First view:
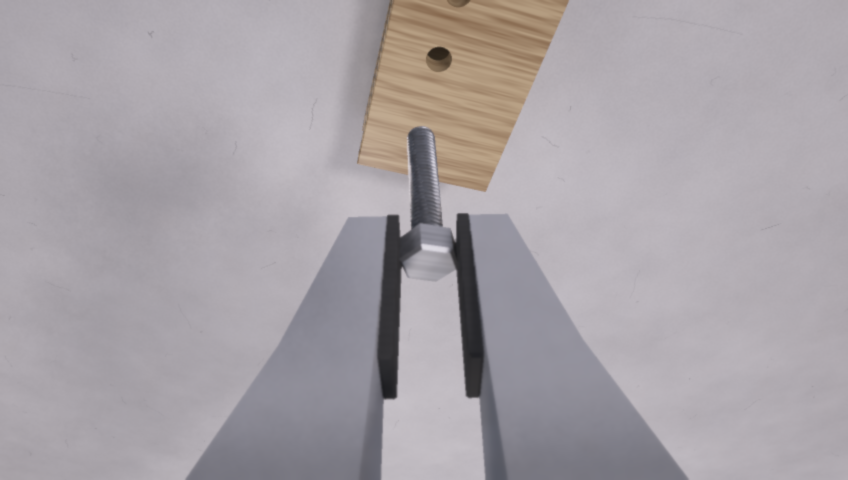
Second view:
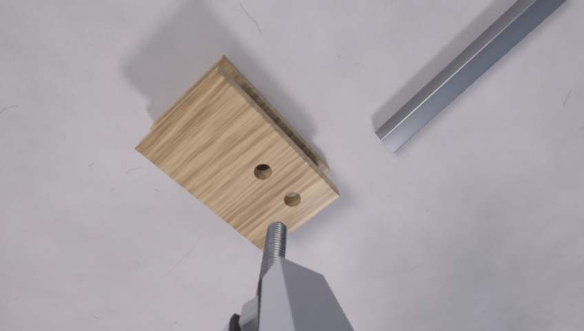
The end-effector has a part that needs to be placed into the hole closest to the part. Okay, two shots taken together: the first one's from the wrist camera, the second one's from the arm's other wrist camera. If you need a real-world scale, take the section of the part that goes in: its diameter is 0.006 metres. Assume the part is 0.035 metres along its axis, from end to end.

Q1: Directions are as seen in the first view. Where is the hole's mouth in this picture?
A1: (438, 59)
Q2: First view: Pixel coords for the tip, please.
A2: (420, 136)
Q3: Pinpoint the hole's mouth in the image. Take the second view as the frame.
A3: (263, 172)
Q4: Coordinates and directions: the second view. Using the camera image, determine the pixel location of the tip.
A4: (277, 229)
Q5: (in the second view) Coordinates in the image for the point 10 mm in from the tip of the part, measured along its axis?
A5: (274, 251)
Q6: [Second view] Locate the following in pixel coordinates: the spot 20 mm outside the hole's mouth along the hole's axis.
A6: (264, 199)
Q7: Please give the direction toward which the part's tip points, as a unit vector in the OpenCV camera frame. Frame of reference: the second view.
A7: [0.04, -0.42, 0.91]
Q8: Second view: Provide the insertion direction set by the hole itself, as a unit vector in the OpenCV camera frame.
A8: [-0.09, -0.46, 0.88]
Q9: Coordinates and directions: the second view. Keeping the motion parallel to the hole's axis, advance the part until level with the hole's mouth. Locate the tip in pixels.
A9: (271, 163)
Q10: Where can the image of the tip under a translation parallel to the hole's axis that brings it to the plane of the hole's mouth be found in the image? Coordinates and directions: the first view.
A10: (420, 56)
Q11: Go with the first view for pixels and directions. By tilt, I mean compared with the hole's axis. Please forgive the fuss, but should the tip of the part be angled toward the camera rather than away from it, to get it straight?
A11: No
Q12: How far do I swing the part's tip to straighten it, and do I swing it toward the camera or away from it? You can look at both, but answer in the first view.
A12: 7.4°, away from the camera
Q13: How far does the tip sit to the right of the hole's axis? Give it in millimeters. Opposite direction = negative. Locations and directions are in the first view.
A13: -5.0
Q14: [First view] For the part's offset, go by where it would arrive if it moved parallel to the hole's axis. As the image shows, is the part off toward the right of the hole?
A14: No
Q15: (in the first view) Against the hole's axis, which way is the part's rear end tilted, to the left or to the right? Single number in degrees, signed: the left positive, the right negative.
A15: -1.9
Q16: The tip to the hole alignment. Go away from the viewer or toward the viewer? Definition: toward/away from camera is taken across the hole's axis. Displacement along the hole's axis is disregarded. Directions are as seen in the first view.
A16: Away
